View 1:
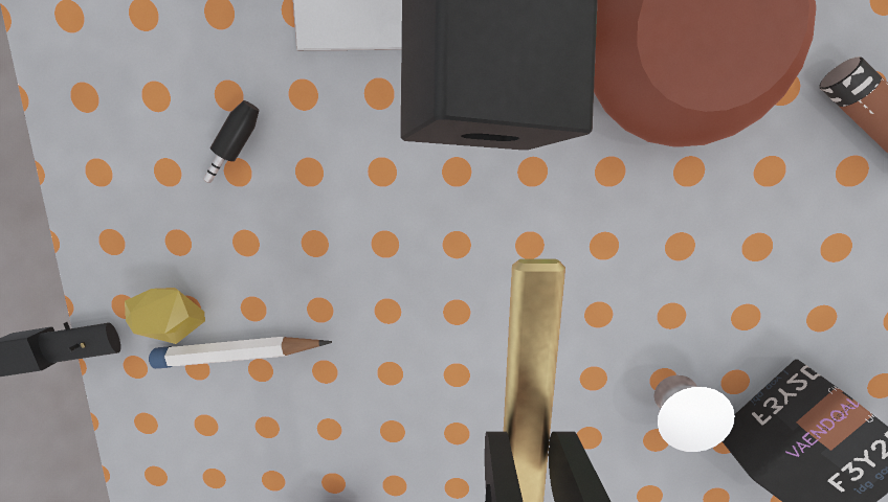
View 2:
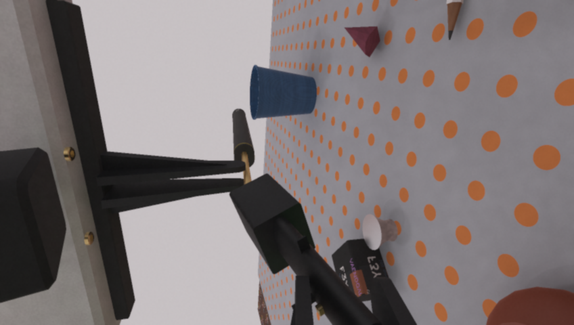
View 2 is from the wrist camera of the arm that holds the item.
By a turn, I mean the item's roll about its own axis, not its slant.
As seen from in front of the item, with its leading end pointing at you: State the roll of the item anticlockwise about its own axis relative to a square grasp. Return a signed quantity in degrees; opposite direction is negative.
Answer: -19
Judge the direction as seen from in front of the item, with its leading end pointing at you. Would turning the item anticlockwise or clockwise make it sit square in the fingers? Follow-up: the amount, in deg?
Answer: anticlockwise, 19 deg
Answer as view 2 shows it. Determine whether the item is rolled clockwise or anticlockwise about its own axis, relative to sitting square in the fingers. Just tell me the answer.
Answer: anticlockwise
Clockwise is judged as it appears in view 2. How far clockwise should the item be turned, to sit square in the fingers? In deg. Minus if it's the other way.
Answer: 19
